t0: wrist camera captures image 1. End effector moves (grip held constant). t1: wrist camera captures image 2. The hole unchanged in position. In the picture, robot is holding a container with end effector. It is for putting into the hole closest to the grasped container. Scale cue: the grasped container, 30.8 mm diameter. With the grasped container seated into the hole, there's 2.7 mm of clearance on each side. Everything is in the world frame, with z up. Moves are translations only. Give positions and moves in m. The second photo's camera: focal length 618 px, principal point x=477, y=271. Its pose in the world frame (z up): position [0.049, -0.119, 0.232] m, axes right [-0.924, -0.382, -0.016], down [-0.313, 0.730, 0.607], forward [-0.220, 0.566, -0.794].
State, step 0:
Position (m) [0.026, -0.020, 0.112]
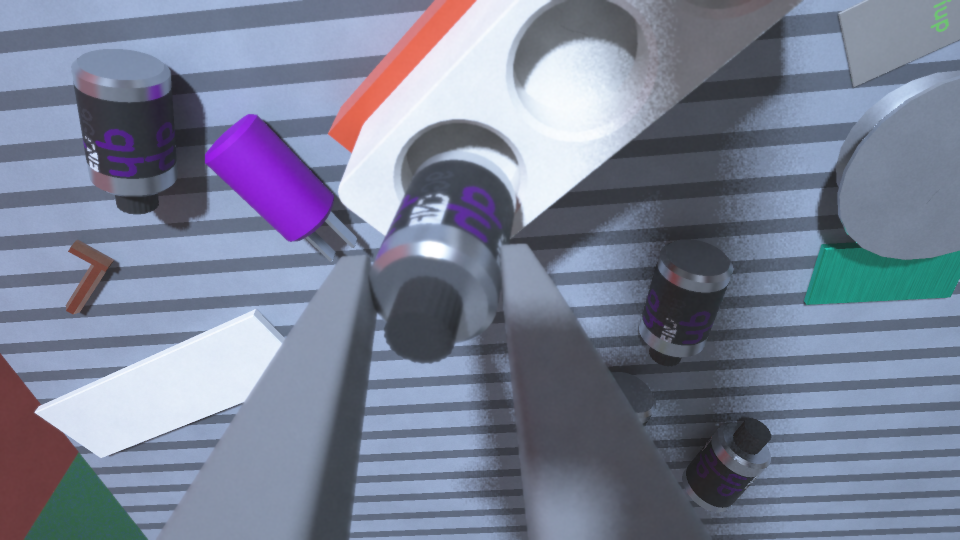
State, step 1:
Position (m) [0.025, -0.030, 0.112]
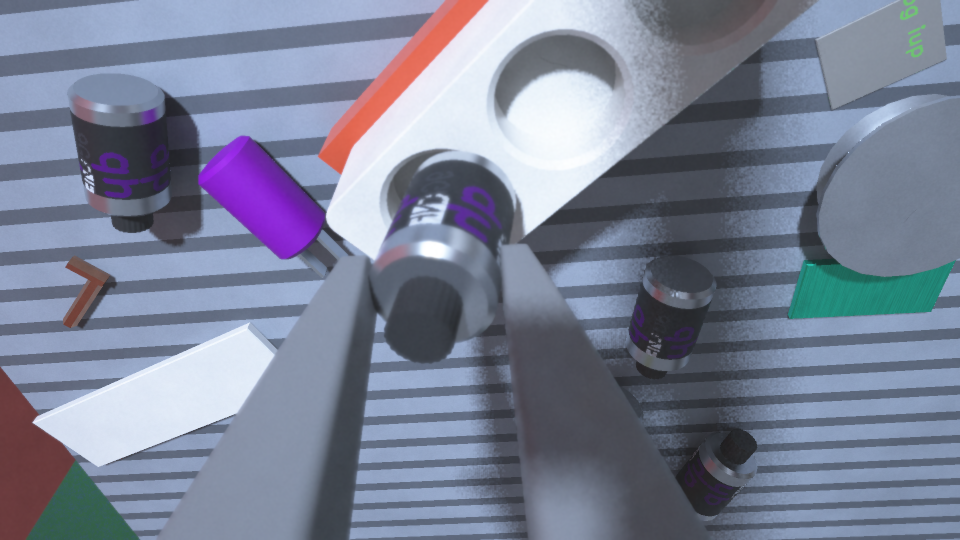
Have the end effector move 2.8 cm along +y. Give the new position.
[0.025, -0.002, 0.112]
